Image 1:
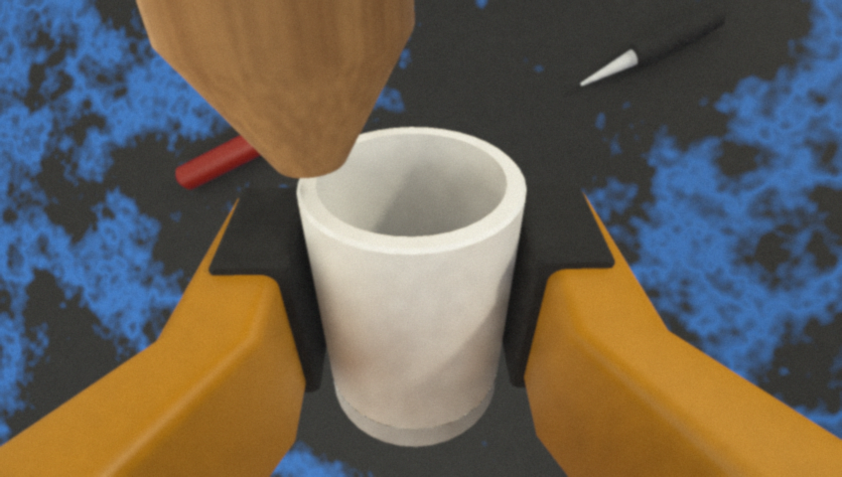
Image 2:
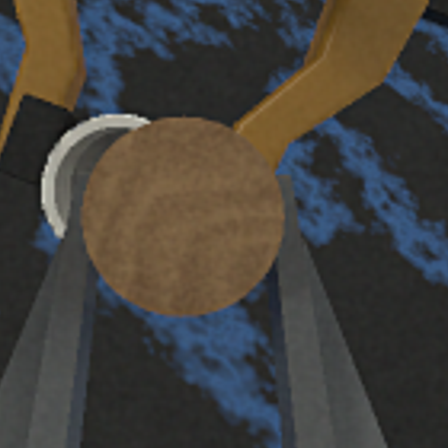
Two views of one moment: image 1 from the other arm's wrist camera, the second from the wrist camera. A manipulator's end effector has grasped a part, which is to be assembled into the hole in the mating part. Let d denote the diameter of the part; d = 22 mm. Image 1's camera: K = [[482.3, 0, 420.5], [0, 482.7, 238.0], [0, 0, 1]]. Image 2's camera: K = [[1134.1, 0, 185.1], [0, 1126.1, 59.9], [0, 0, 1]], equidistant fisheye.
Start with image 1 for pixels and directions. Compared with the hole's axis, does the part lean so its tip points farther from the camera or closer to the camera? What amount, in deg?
closer, 1 deg

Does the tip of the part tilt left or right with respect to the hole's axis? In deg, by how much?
0 deg

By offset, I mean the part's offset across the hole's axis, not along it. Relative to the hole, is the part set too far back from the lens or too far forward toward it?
Too far forward toward the lens, 3.2 mm.

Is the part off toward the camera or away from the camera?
toward the camera
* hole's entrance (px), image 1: (411, 177)
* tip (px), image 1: (310, 159)
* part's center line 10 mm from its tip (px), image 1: (294, 62)
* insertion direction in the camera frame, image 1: [0.00, 0.77, 0.63]
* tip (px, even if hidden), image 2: (183, 189)
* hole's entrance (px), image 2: (118, 190)
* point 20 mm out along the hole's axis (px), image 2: (110, 195)
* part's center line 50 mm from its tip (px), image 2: (183, 207)
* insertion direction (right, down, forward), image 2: [0.00, 0.08, 1.00]
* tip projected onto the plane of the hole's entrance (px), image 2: (183, 188)
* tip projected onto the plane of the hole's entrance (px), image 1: (317, 199)
